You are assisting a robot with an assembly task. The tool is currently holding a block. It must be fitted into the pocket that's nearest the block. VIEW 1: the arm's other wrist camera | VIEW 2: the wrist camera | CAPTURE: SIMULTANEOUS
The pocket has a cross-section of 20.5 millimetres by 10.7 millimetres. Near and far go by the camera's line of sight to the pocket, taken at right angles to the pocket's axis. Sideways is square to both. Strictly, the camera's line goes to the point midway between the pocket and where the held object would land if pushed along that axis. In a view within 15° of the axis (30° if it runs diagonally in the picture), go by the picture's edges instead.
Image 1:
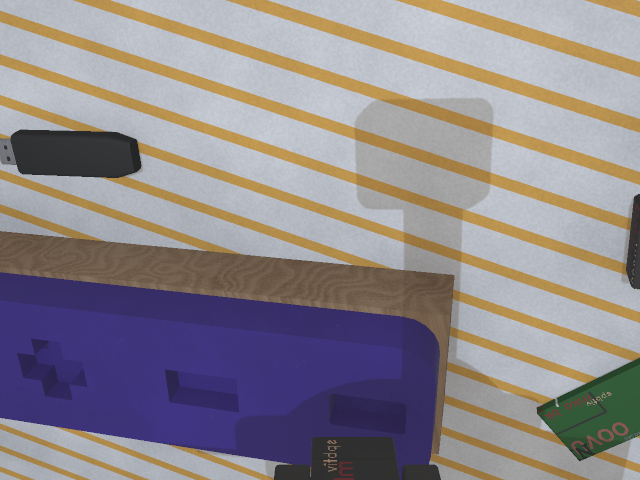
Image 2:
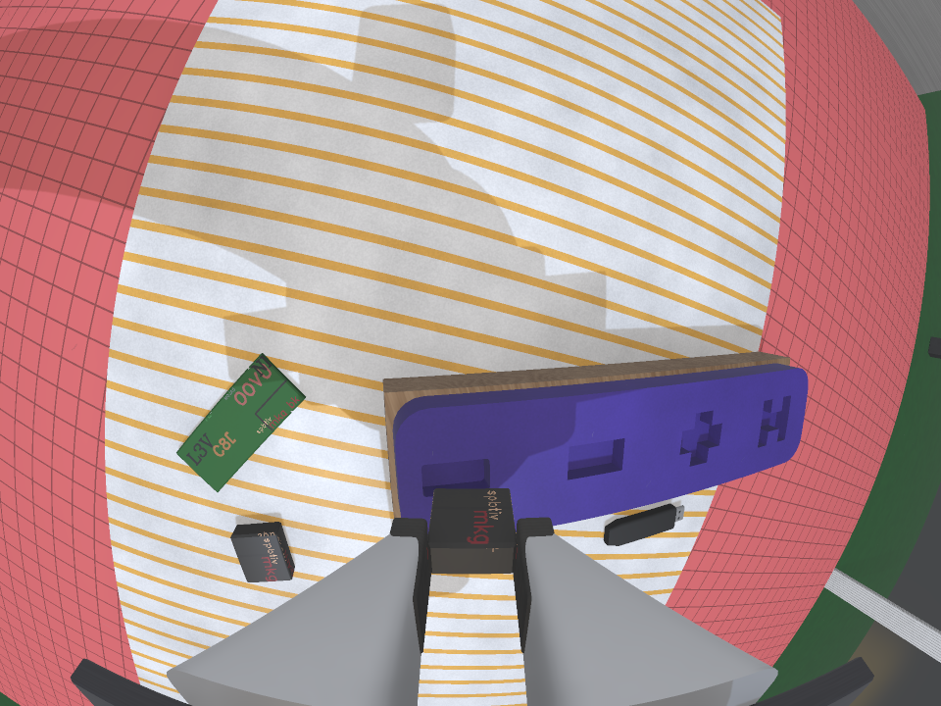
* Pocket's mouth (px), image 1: [367, 414]
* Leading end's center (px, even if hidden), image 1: [352, 452]
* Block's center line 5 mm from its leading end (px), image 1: [353, 465]
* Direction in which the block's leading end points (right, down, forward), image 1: [0.00, -0.32, 0.95]
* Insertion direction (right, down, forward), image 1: [0.22, -0.45, 0.87]
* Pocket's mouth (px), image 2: [456, 478]
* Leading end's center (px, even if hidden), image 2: [472, 501]
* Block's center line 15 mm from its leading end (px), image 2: [472, 538]
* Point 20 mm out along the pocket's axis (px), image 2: [471, 509]
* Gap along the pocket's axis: 15 mm
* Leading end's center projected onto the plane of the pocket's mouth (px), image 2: [460, 479]
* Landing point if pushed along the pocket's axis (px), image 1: [362, 411]
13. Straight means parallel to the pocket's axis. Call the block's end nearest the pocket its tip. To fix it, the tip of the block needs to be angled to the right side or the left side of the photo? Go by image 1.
It needs to be angled to the right side.
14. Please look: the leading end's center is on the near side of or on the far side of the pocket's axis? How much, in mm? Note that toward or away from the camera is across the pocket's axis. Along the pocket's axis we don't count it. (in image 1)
0 mm
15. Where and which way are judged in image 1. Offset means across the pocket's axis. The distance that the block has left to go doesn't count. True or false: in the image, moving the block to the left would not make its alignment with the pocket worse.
False
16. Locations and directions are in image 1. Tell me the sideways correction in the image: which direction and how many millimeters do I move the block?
Right, 1 mm
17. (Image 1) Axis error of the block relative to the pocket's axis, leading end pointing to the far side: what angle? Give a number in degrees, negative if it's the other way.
11
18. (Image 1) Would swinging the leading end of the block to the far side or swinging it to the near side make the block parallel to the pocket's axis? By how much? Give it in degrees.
Near side, 11°
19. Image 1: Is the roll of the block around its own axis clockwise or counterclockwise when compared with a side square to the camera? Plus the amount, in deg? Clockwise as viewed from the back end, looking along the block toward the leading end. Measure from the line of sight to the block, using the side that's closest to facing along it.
Clockwise, 4°
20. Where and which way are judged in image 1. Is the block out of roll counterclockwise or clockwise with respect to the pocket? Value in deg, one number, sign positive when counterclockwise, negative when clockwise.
0
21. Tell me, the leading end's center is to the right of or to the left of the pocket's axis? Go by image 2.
Right
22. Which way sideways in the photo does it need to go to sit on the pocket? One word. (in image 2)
left
